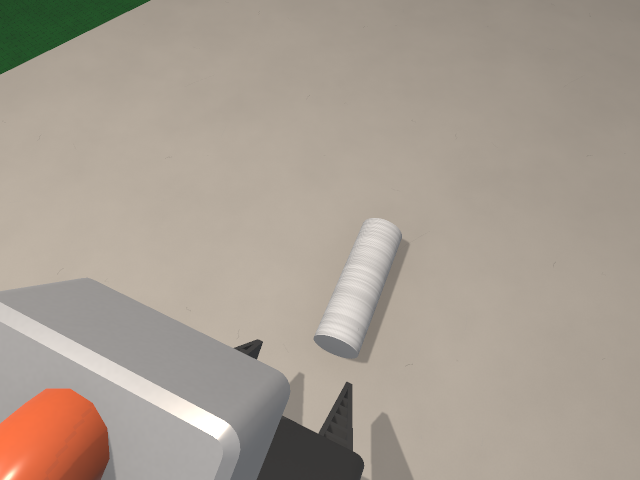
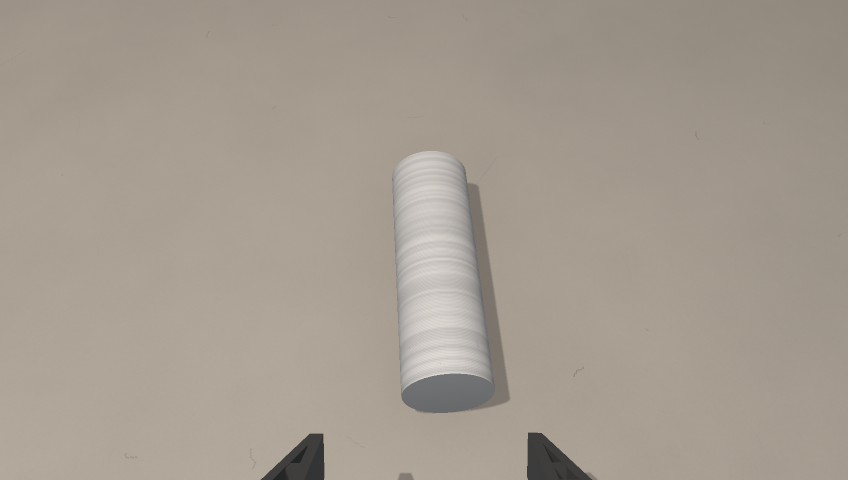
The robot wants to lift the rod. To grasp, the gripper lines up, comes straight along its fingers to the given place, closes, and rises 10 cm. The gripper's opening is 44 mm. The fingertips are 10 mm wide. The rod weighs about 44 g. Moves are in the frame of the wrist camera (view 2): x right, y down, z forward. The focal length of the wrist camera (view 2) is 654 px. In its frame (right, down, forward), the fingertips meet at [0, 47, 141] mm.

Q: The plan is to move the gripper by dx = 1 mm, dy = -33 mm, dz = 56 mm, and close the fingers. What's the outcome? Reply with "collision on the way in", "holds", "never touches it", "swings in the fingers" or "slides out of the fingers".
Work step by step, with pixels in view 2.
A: Open fingertips: [355, 284] and [500, 283]
Their height above the table: 26 mm
Way in: clear.
The fingers overlap it by 6 mm from their tips.
They meet a corner or a slope.
That's too steep for friction to hold.
Answer: slides out of the fingers

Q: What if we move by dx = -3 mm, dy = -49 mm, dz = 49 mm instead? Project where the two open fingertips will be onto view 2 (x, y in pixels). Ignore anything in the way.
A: [339, 232] and [490, 231]
